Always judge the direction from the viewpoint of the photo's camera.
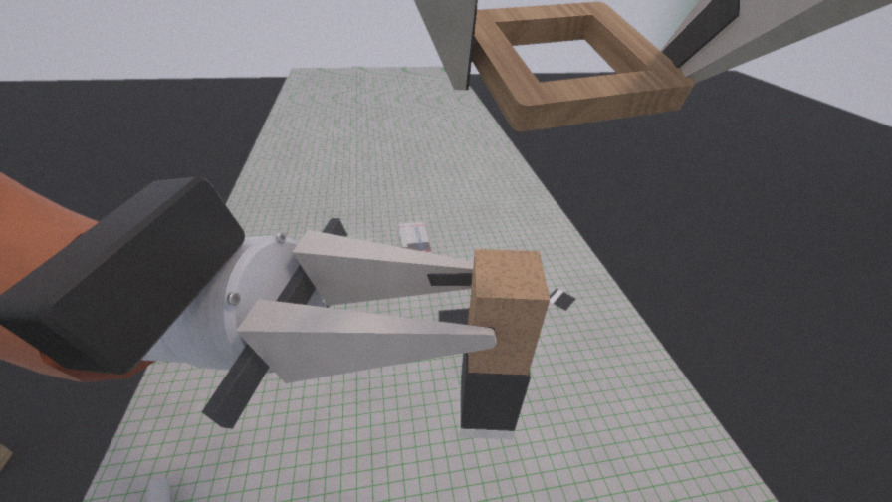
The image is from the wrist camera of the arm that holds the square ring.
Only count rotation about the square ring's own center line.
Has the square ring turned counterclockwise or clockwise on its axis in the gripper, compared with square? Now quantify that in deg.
Counterclockwise, 18 degrees

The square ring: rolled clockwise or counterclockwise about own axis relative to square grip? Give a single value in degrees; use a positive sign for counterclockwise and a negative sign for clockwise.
+18
